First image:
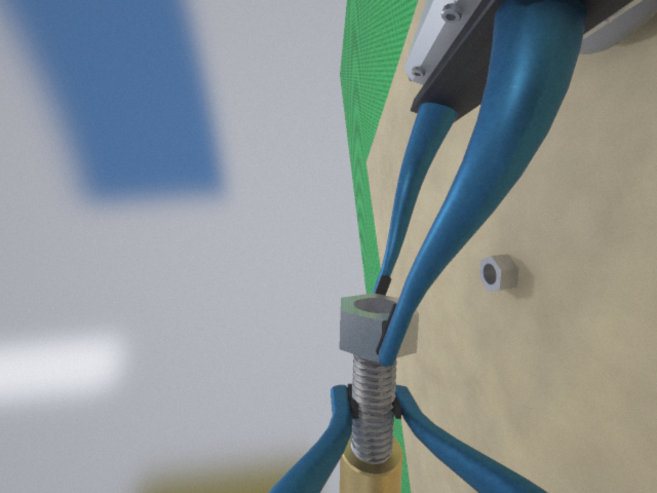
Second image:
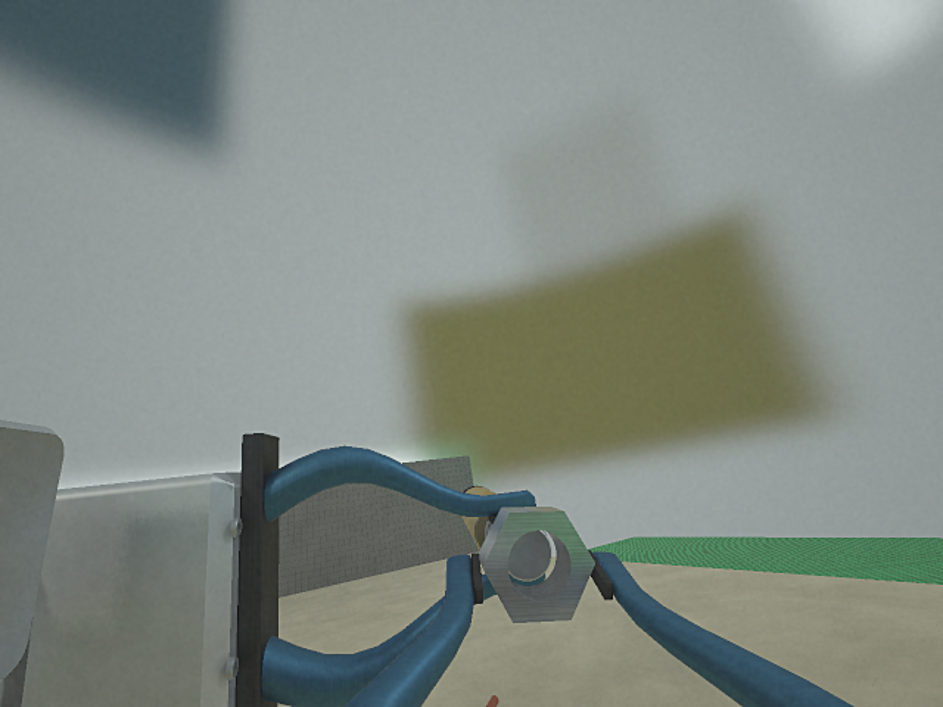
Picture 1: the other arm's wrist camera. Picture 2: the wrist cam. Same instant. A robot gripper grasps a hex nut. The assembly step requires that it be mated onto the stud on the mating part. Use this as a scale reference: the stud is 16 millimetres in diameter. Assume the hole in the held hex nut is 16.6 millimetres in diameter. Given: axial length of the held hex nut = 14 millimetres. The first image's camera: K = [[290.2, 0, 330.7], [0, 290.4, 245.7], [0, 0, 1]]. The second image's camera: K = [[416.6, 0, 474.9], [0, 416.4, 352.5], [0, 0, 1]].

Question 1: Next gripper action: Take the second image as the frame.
It's lined up and straight, so slide it straight on.
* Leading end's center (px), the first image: (375, 341)
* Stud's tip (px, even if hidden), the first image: (375, 347)
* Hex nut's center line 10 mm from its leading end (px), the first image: (376, 314)
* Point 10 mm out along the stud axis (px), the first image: (376, 320)
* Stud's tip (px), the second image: (526, 552)
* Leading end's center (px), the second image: (528, 554)
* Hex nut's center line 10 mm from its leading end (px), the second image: (536, 562)
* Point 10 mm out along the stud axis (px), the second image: (534, 560)
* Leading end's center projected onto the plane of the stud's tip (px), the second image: (526, 552)
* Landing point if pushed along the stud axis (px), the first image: (375, 347)

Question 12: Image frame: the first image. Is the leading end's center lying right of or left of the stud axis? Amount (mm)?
0.0 mm
